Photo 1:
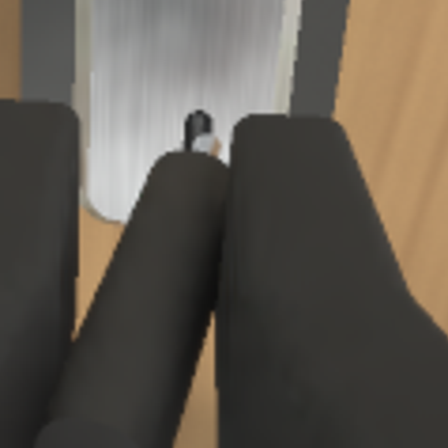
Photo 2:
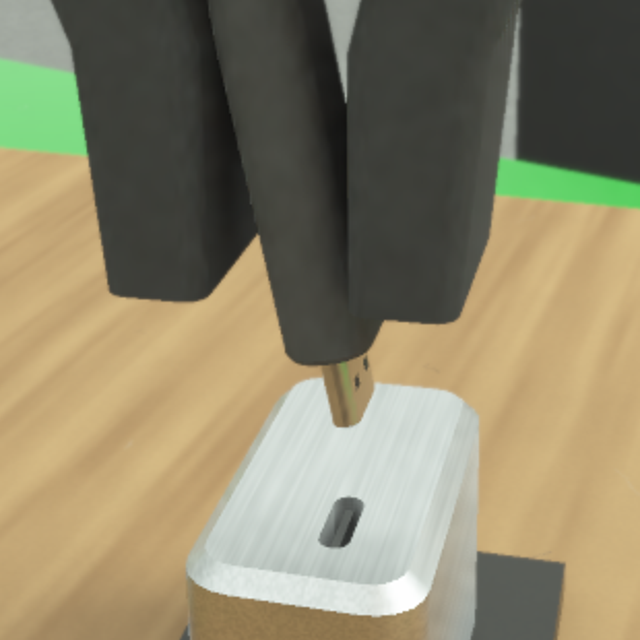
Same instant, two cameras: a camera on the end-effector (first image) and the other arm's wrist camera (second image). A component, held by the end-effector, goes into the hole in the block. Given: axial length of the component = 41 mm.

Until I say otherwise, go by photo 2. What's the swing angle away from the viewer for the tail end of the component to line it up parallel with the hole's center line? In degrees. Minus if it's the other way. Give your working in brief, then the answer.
If it were straight, the component would be seen about 63° from end-on
It's seen about 65° from end-on
Its tail end leans 65 - 63 = 2° away from the viewer, so its tip points toward the viewer
Answer: -2

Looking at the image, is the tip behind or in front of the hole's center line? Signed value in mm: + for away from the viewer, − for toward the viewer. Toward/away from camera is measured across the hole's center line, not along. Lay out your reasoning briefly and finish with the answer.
Photo 2: tip at (355, 408), hole at (341, 521)
Photo 1: tip at (206, 173), hole at (197, 149)
Let g be the gap along the axis, d the offset away from photo 2's camera, and s the offset to the right in photo 2
s ≈ 1.3 mm
In photo 2 it looks 9.8 mm out along the axis: 0.85 g + 0.52 d = 9.8
In photo 1 it looks 2.2 mm out along the axis: 0.49 g - 0.86 d - 0.13 s = 2.2
Solving: g = 9.8 mm, d = 2.8 mm
Answer: 2.8

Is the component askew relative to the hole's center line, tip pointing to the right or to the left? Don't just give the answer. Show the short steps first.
Tip at (355, 408)
30 mm back along its center line: (283, 79)
If it were straight, that would be at (351, 75)
The difference has a component of 68.5 px to the left
At about 12.32 px/mm, that's 68.5 / 12.32 = 5.6 mm
Its tail end leans asin(5.6 / 30) = 11° that way, so its tip points to the right
Answer: Right

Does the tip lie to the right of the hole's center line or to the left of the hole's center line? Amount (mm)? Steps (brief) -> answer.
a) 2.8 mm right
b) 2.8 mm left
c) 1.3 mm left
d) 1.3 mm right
Tip at (355, 408), hole at (341, 521)
Gap along the axis ≈ 9.7 mm
Pushed straight in, it lands at (355, 505)
Its miss has a component of 14.3 px to the right
Scale that way ≈ 11.31 px/mm
Offset = 14.3 / 11.31 = 1.3 mm
Answer: d
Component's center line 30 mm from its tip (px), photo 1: (128, 384)
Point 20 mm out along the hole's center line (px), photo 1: (197, 265)
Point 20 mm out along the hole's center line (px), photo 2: (339, 313)
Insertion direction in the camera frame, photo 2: [0.05, 0.94, 0.33]
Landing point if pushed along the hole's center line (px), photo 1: (205, 122)
